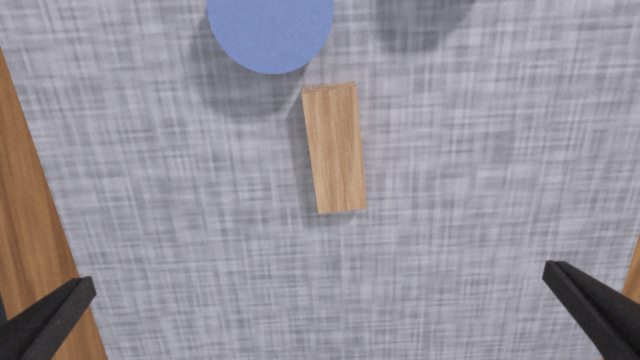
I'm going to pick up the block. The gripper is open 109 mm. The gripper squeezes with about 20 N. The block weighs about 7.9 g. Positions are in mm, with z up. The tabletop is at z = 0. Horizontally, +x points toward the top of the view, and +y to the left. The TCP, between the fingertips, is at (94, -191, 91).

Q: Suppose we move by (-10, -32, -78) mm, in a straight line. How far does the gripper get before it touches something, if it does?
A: All the way

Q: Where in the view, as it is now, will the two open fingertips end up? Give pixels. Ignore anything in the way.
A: (261, 184) and (520, 176)

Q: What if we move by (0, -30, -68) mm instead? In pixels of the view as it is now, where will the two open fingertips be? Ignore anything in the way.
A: (252, 172) and (531, 163)

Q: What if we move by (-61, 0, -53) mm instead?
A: (186, 321) and (447, 312)

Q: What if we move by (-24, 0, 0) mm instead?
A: (114, 356) and (523, 341)

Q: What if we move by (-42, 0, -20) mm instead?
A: (151, 349) and (485, 337)
